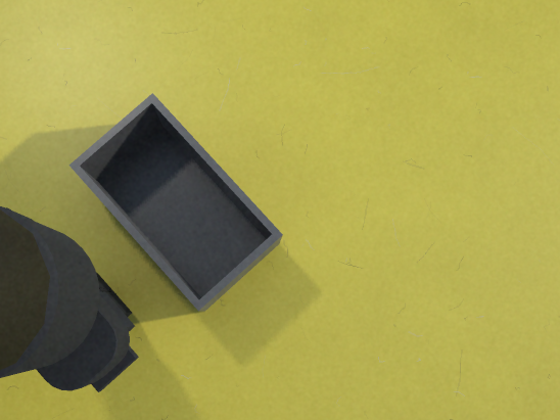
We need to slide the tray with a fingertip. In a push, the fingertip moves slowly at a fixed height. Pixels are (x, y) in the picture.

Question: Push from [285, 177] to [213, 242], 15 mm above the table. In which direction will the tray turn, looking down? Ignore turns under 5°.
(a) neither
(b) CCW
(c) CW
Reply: c
